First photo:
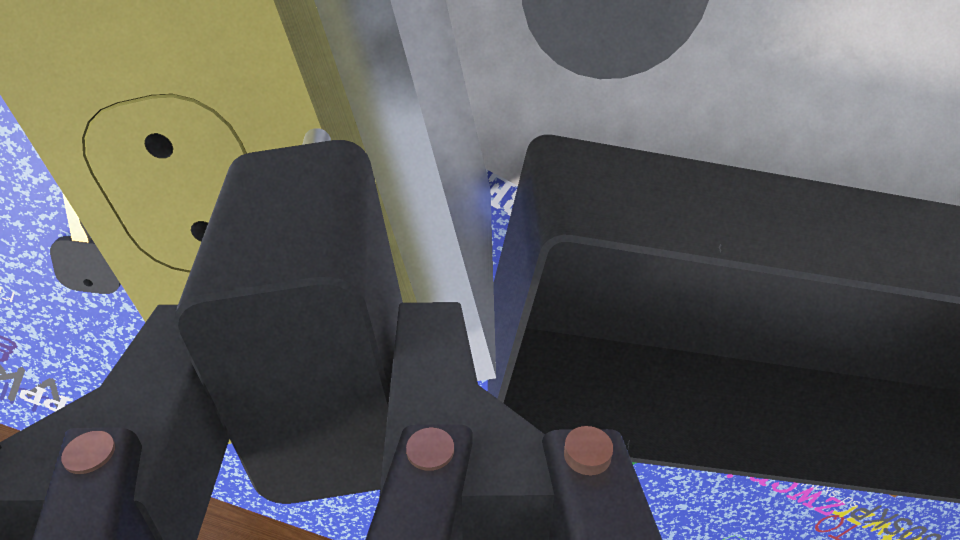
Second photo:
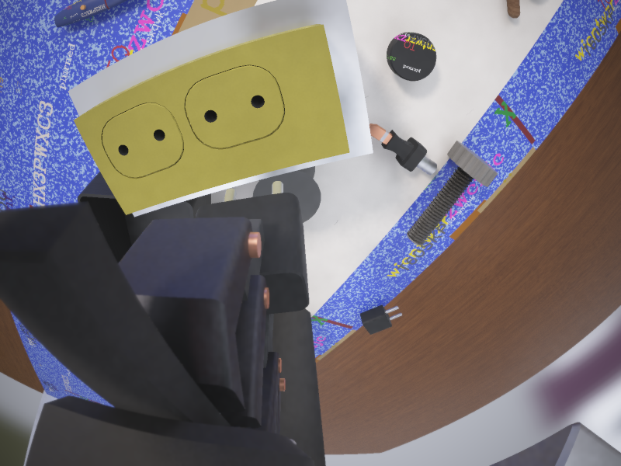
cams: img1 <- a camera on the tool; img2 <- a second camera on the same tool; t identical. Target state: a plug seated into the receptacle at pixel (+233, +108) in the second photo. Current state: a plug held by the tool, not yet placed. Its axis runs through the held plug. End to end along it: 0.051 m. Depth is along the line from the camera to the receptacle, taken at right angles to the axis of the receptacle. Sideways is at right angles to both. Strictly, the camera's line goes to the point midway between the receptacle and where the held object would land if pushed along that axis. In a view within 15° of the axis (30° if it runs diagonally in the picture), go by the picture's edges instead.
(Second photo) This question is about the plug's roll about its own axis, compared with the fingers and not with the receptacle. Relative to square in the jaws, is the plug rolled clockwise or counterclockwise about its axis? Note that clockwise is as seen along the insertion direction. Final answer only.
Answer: Counterclockwise
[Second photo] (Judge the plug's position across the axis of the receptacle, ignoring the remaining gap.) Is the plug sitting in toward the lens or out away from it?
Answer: out
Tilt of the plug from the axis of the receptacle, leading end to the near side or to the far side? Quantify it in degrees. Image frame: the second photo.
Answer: Near side, 6 degrees
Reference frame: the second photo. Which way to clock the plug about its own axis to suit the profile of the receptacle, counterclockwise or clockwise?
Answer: Counterclockwise
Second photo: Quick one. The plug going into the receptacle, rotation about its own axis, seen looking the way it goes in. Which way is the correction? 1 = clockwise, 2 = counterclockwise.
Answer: 2
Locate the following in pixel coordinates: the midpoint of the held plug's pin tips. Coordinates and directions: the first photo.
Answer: [331, 188]
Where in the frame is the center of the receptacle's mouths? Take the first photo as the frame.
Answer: [182, 190]
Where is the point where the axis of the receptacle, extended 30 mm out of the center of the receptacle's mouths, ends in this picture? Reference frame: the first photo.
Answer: [116, 286]
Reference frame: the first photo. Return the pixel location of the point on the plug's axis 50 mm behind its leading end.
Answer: [304, 399]
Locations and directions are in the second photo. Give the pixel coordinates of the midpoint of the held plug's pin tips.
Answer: [254, 188]
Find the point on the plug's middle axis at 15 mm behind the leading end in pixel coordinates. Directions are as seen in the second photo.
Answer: [251, 213]
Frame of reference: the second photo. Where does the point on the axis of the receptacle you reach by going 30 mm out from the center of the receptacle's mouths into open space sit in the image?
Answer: [219, 137]
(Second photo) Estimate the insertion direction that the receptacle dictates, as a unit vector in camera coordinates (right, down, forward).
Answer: [-0.08, -0.63, 0.78]
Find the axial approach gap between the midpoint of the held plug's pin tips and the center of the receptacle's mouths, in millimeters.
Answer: 8.9 mm
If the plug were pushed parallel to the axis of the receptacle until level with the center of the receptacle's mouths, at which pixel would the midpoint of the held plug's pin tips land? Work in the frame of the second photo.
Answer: [255, 177]
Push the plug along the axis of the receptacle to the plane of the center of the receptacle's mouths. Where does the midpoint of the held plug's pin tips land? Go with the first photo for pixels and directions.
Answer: [339, 164]
